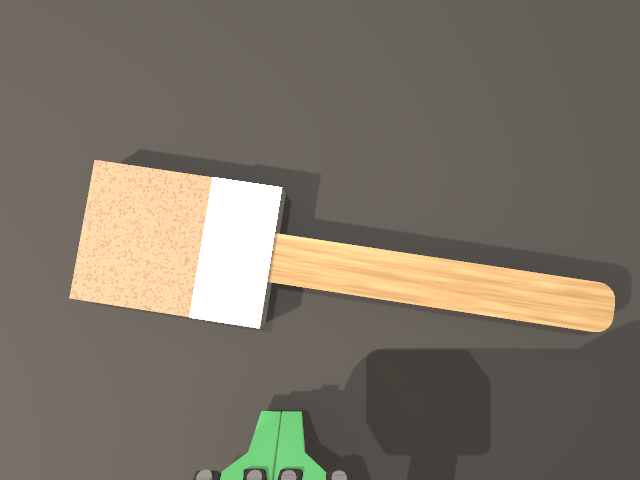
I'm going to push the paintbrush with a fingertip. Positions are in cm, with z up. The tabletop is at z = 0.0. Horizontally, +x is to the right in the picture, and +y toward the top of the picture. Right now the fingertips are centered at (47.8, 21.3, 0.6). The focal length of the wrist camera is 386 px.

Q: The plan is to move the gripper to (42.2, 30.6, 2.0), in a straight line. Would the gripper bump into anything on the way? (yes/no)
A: yes
